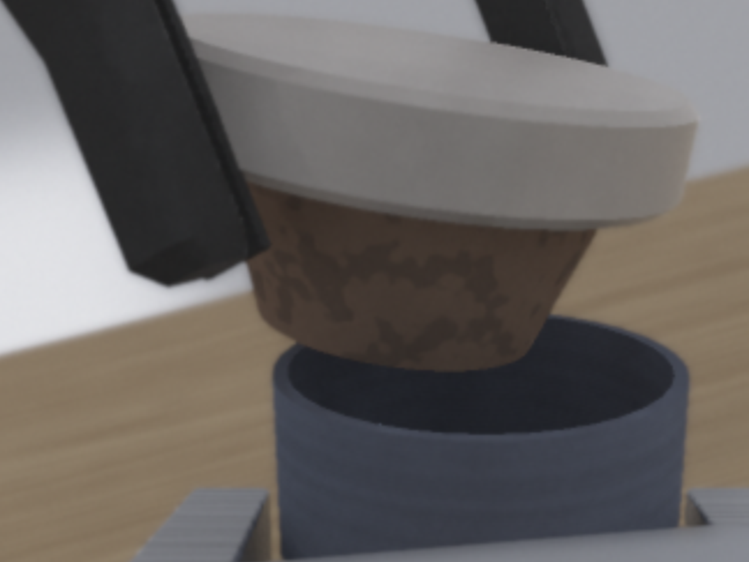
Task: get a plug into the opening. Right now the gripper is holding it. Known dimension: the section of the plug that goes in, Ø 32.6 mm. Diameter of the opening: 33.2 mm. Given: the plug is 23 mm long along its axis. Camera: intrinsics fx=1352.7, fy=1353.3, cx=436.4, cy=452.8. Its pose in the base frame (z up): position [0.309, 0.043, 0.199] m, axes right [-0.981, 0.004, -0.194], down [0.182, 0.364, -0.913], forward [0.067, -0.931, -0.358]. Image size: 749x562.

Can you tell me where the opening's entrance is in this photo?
(480, 365)

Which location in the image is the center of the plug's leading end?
(394, 322)

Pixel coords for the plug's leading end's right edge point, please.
(529, 341)

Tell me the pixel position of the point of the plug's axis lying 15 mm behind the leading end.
(418, 157)

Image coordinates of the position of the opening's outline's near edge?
(486, 434)

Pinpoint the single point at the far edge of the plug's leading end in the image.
(398, 286)

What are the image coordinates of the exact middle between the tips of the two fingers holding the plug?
(432, 214)

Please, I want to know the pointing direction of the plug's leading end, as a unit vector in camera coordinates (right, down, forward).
[-0.15, 0.92, 0.38]

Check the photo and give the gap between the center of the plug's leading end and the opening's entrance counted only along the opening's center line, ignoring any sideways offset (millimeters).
1.9

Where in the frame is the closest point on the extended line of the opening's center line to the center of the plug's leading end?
(480, 344)

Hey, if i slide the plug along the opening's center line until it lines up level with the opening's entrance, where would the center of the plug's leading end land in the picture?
(395, 343)

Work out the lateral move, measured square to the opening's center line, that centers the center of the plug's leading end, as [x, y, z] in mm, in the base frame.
[-7.3, 6.5, -1.5]

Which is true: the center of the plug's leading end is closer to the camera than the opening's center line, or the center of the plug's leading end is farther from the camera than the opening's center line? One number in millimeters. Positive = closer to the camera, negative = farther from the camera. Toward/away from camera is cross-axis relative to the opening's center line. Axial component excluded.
-6.5

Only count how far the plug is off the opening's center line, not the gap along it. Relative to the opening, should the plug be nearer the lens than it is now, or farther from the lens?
Nearer

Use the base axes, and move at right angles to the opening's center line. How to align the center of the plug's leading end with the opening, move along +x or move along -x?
-x

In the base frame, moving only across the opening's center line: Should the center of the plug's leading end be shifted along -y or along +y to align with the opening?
+y

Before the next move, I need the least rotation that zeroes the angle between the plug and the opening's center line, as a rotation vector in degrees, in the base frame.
[1, 8, 0]

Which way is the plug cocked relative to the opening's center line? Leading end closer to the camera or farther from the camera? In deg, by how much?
1° farther

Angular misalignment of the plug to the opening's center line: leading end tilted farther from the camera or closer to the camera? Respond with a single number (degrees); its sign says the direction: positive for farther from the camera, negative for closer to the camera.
+1

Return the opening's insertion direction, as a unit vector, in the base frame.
[0.19, -0.01, -0.98]

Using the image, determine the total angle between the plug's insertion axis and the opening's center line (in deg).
8
